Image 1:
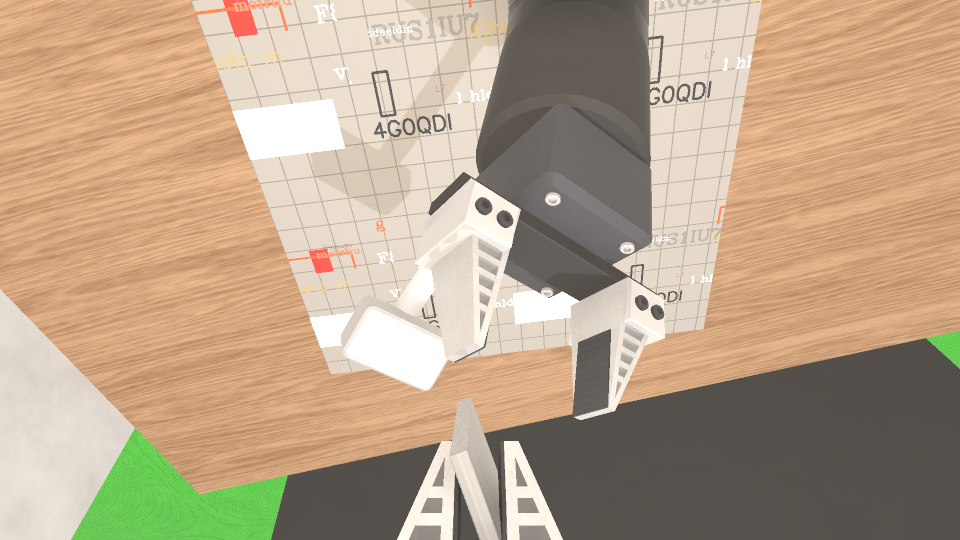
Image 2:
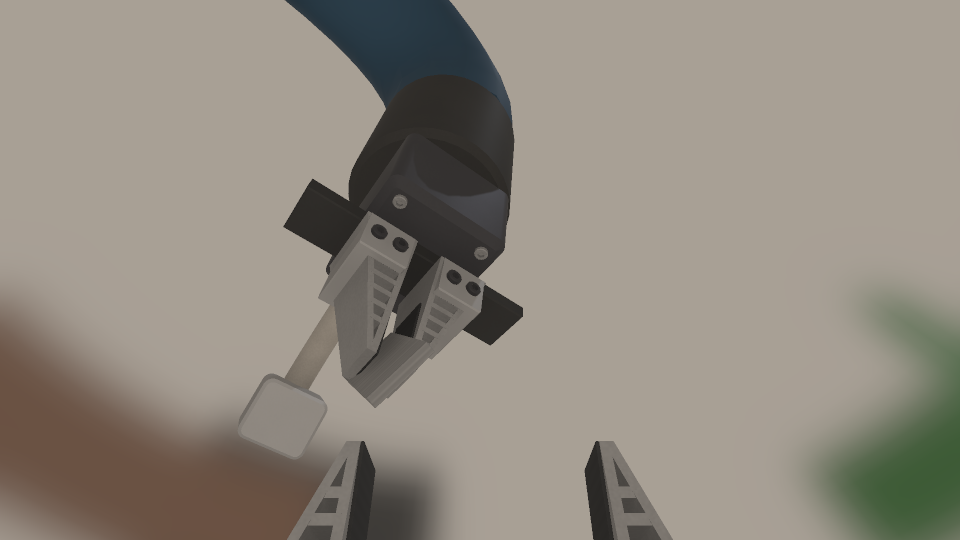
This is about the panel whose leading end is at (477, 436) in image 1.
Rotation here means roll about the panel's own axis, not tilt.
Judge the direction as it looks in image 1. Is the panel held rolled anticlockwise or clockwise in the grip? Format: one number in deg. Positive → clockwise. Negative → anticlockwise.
-20
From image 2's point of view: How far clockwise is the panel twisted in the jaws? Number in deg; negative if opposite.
20
